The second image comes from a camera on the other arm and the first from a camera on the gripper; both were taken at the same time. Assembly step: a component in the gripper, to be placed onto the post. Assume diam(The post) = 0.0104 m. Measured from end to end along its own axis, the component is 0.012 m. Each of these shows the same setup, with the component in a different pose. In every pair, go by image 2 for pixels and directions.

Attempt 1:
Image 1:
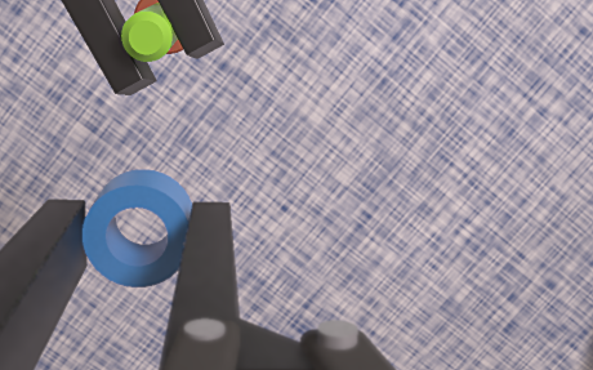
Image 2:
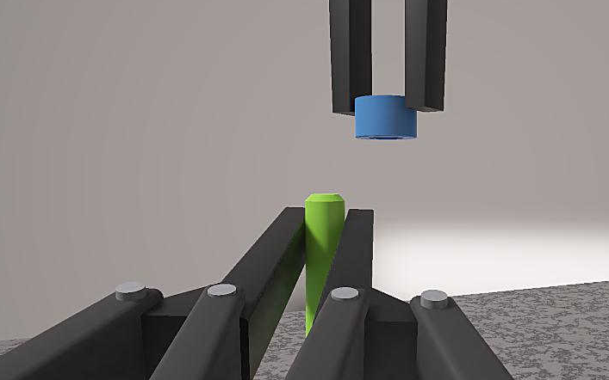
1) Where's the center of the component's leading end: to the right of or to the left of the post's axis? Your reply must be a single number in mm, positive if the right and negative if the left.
17.5
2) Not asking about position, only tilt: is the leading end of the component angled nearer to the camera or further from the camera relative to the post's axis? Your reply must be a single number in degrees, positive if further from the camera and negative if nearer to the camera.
0
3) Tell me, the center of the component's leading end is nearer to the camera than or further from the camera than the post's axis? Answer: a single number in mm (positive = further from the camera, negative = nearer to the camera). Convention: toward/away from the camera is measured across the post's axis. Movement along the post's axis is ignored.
28.3
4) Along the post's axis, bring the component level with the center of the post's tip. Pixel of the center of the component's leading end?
x=386, y=190
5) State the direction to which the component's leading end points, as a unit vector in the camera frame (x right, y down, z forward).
[0.00, 1.00, 0.02]

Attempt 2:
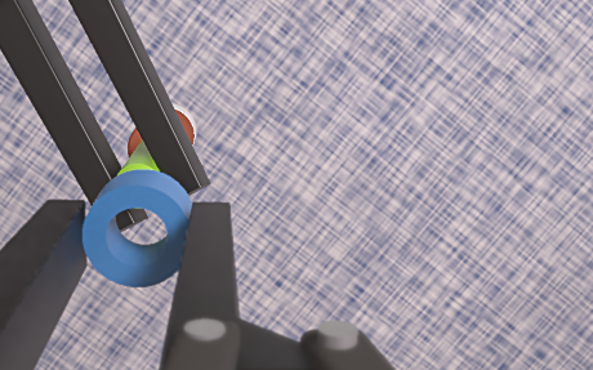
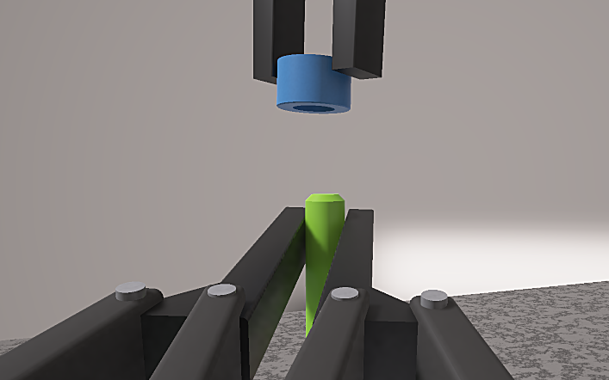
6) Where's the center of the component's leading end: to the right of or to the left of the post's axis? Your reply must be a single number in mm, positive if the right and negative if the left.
-2.9
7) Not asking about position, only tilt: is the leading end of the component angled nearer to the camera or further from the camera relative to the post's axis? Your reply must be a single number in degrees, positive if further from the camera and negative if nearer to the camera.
-2
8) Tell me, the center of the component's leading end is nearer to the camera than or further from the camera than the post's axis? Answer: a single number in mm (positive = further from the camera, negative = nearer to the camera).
3.1
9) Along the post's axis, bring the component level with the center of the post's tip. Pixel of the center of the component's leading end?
x=314, y=193
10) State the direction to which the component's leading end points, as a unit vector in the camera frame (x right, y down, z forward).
[-0.02, 1.00, -0.02]
